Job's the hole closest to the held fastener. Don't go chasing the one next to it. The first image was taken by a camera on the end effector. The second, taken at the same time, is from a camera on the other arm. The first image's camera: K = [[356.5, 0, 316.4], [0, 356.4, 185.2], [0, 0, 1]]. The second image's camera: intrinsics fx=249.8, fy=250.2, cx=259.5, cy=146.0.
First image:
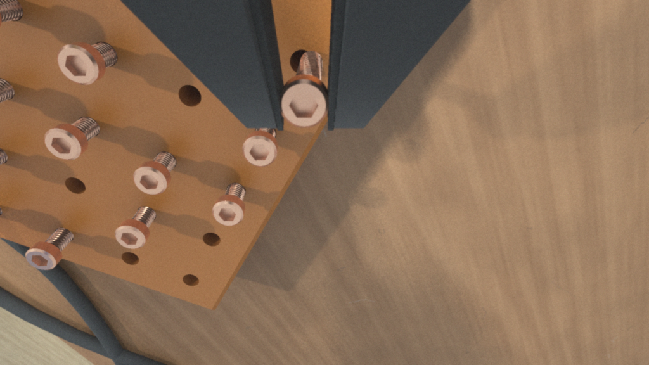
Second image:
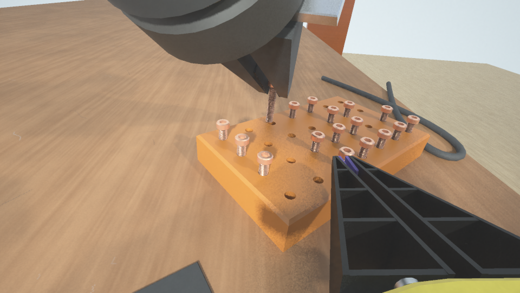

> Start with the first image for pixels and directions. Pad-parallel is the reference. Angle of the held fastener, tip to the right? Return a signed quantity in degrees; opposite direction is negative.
+2

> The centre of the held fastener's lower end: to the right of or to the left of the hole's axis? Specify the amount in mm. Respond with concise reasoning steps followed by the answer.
Tip at [311, 62], hole at [301, 62]
Gap along the axis ≈ 1.2 mm
Pushed straight in, it lands at [311, 61]
Its miss has a component of 9.9 px to the right
Scale that way ≈ 3.73 px/mm
Offset = 9.9 / 3.73 = 2.7 mm
=> Right, 2.7 mm

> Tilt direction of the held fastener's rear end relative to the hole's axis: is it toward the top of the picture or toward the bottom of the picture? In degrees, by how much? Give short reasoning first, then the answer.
Tip at [311, 62]
30 mm back along its center line: [305, 97]
If it were straight, that would be at [308, 96]
The difference has a component of 1.1 px toward the bottom of the picture
At about 5.08 px/mm, that's 1.1 / 5.08 = 0.2 mm
Its rear end leans asin(0.2 / 30) = 0° that way
=> 0 degrees

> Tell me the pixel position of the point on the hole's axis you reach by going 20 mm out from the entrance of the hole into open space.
[297, 82]

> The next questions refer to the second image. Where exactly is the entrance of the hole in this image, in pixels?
[271, 123]

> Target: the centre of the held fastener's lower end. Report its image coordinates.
[269, 121]

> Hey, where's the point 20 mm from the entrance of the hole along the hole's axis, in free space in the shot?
[274, 100]

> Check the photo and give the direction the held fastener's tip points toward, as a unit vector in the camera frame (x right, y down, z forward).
[-0.10, 0.84, 0.54]

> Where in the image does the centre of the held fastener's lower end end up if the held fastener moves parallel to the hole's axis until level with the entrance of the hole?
[268, 122]

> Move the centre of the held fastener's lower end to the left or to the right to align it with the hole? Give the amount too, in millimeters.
Right, 2.6 mm

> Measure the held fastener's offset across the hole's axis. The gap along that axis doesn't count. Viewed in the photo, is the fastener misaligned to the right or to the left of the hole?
Left
